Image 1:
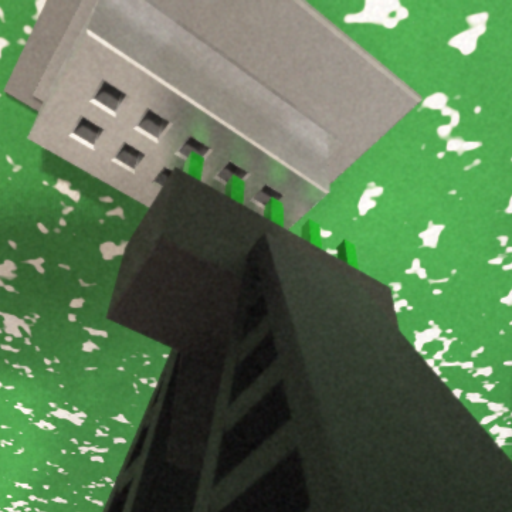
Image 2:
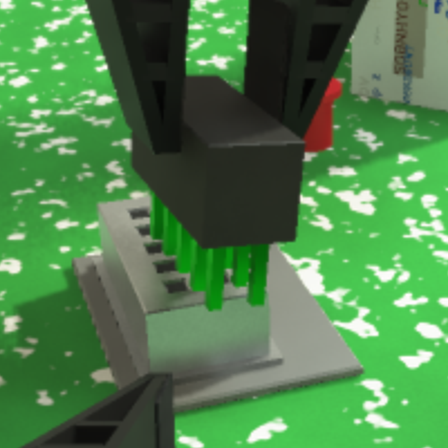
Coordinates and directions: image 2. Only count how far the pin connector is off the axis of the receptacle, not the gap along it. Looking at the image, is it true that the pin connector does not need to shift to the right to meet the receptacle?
Yes
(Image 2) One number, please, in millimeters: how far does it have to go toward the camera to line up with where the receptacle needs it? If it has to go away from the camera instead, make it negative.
-16.0 mm
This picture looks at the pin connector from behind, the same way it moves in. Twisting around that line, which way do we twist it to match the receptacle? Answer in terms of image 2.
Clockwise.
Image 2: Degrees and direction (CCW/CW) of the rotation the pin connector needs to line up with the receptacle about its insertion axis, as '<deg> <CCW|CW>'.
4 CW
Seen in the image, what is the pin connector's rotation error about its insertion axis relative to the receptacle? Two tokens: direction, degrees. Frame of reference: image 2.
anticlockwise 4
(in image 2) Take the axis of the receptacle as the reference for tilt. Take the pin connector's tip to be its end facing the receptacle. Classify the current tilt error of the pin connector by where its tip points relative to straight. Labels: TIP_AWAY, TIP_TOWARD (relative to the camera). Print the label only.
TIP_TOWARD
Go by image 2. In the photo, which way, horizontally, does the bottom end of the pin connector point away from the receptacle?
Left
